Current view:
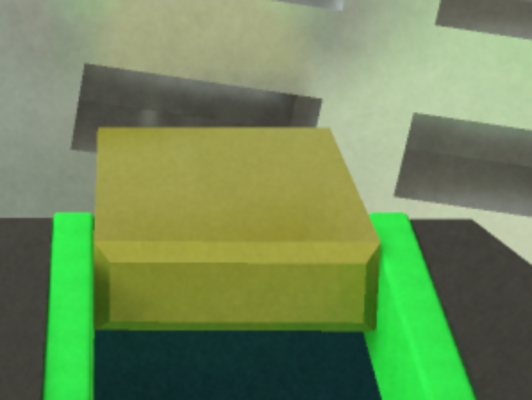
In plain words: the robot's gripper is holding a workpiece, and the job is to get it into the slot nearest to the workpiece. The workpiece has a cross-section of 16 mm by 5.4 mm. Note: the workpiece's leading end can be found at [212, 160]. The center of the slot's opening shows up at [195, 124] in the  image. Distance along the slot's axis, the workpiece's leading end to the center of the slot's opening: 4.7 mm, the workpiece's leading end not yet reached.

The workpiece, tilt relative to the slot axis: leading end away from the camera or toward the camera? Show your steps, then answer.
If it were straight, the workpiece would be seen about 23° from end-on
It's seen about 19° from end-on
Its back end leans 23 - 19 = 4° toward the camera, so its leading end points away from the camera
=> away

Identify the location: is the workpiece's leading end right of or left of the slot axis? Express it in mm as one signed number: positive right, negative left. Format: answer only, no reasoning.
+0.8

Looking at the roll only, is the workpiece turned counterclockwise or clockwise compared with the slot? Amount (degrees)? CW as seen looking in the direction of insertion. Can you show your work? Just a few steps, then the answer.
Across its leading end, its midline runs from [110, 160] to [313, 160]
Matched to the slot, that would run from [112, 145] to [312, 175]
So it's rolled about 9° counterclockwise
=> counterclockwise, 9°

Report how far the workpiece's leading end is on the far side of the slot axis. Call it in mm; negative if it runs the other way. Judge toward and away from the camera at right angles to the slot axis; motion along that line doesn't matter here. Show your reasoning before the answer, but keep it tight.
Leading end at [212, 160], slot at [195, 124]
Gap along the axis ≈ 4.7 mm
Pushed straight in, it lands at [208, 135]
Its miss has a component of 13.1 px away from the camera
Scale that way ≈ 12.75 px/mm
Offset = 13.1 / 12.75 = 1.0 mm
=> +1.0

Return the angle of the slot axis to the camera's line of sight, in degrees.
22°
